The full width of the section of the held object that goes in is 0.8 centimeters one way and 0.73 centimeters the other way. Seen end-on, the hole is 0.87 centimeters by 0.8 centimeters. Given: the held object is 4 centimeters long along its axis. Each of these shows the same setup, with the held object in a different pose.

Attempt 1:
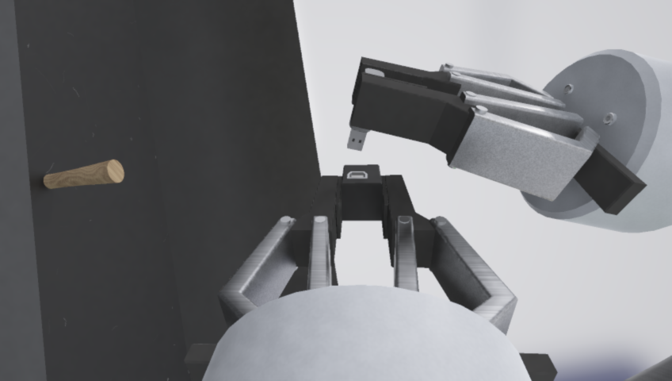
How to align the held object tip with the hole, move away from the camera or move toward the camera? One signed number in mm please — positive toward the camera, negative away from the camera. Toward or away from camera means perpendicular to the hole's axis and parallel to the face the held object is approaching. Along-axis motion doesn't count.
0
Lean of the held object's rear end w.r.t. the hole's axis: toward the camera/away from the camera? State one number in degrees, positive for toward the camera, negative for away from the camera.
14.0
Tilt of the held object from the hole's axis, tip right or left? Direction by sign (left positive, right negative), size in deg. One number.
14.4

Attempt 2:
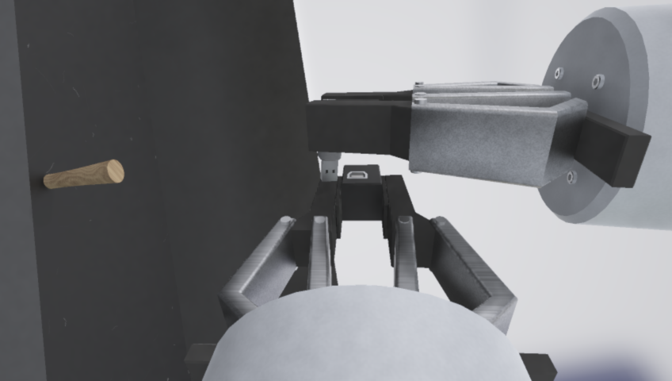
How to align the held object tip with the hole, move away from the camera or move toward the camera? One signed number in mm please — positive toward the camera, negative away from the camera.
-9
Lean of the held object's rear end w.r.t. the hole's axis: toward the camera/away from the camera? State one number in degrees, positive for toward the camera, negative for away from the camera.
1.9
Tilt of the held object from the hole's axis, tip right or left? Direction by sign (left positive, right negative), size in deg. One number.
5.3

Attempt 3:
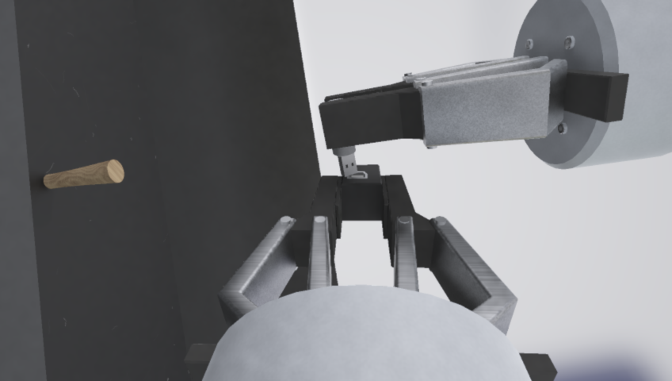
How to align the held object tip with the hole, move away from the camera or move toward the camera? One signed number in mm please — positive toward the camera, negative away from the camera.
0
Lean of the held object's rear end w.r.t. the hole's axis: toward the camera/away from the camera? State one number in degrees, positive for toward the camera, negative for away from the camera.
-1.4
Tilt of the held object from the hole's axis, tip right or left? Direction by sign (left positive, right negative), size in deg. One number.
-8.2

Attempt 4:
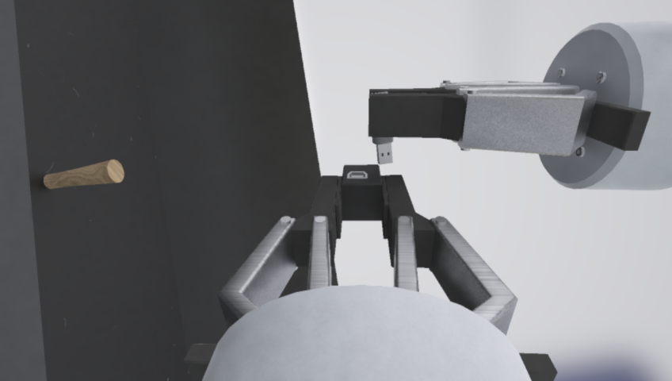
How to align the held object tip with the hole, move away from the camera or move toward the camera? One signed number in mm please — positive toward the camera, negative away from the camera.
16
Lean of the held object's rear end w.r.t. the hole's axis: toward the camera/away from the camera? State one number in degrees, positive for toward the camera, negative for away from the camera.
-7.4
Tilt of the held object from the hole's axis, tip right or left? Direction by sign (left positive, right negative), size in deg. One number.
-5.5

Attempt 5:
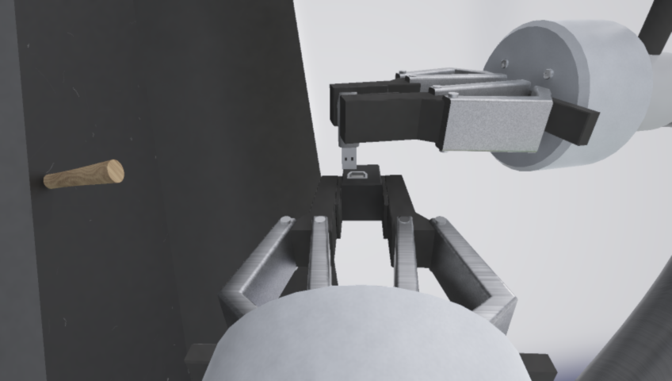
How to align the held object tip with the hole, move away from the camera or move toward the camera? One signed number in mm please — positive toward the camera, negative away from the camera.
1
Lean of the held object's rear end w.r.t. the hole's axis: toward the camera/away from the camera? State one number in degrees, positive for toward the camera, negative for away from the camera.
-7.8
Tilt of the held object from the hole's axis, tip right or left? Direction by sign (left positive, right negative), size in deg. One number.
0.4

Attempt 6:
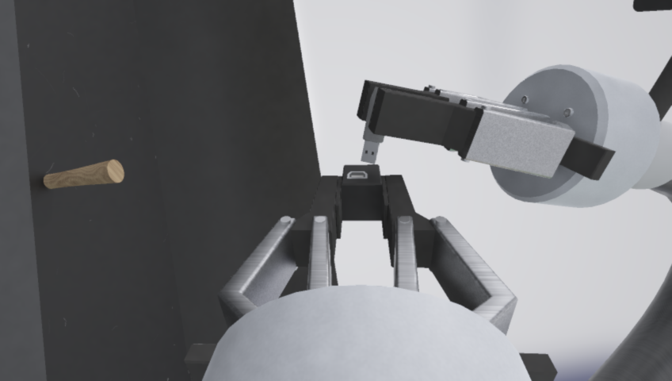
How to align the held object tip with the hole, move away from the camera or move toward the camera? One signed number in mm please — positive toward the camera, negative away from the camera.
6
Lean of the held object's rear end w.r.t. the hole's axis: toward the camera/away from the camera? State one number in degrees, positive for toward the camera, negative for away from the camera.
-9.0
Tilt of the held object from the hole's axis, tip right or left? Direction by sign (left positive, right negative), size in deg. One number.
11.8
